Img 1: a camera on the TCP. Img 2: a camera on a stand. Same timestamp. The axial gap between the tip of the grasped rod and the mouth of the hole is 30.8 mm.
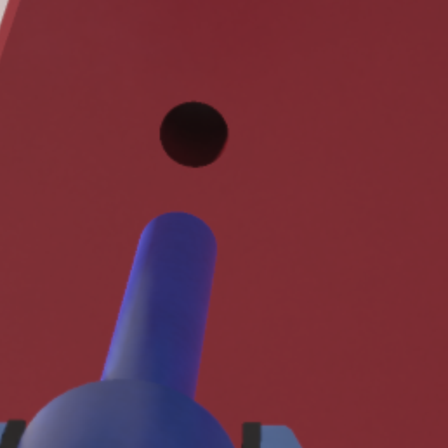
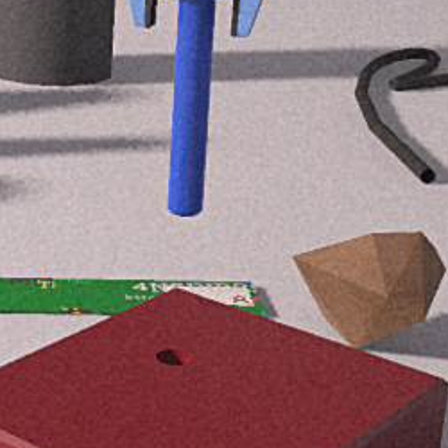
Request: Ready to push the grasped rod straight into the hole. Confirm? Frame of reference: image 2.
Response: Yes. It's lined up and straight, so push it straight in.
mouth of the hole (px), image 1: [194, 134]
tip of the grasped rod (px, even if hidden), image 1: [178, 245]
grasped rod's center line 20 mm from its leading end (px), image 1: [159, 336]
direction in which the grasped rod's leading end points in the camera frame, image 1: [0.03, -0.44, 0.90]
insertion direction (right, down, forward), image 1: [0.01, -0.46, 0.89]
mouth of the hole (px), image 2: [173, 357]
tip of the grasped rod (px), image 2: [184, 212]
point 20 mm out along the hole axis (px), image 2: [180, 264]
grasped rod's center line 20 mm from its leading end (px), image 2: [190, 112]
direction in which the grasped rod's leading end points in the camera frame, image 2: [-0.03, 0.96, 0.28]
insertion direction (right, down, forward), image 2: [-0.04, 0.95, 0.31]
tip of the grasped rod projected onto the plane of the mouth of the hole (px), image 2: [174, 357]
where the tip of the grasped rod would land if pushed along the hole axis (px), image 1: [195, 134]
